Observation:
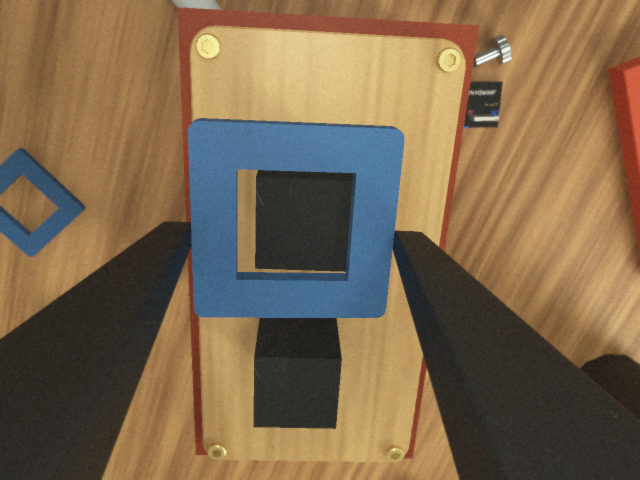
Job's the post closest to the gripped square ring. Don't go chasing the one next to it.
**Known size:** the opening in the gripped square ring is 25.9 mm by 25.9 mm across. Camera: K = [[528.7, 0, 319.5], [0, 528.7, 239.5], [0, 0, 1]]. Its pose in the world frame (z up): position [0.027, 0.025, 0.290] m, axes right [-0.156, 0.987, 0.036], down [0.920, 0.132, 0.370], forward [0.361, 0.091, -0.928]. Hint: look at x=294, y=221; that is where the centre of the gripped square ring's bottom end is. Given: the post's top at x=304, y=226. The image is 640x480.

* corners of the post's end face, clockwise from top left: x=256, y=176, x=356, y=181, x=349, y=271, x=255, y=268
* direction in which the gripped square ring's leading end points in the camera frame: [-0.09, -0.36, 0.93]
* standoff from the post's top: 7.5 mm
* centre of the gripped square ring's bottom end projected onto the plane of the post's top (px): x=294, y=211
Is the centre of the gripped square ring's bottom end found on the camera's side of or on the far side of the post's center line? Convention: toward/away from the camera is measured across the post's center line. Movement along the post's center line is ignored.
camera's side
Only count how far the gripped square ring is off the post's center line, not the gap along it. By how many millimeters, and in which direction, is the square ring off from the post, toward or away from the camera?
3.9 mm toward the camera
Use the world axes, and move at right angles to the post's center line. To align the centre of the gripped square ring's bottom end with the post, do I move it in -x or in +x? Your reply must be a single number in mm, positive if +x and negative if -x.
3.5
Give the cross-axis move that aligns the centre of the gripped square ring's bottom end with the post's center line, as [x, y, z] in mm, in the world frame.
[3.5, 3.0, 0.0]
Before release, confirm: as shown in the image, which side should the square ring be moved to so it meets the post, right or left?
Right
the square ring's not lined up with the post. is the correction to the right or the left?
to the right
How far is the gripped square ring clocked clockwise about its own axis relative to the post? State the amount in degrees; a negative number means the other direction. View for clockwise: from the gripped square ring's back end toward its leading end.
0
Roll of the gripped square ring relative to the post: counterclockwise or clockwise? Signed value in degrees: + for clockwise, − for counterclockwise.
0
